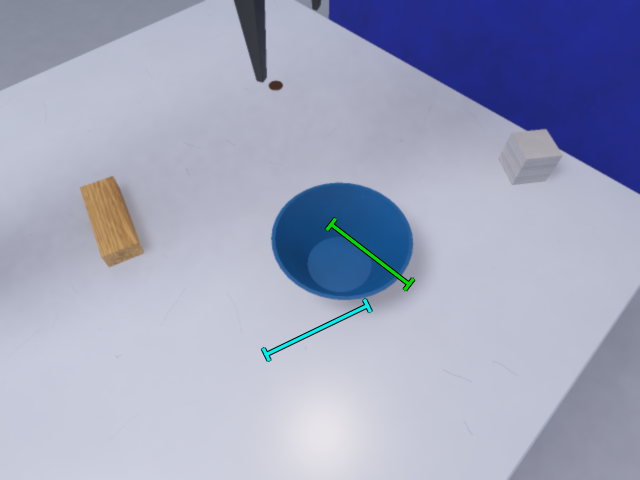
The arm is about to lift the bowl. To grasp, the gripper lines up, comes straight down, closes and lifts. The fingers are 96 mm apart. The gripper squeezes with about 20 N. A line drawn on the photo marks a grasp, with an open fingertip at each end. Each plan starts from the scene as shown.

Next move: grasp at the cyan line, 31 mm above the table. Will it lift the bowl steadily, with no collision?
No

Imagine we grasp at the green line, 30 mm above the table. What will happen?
It swings in the fingers, since they grip too far from its center of mass.
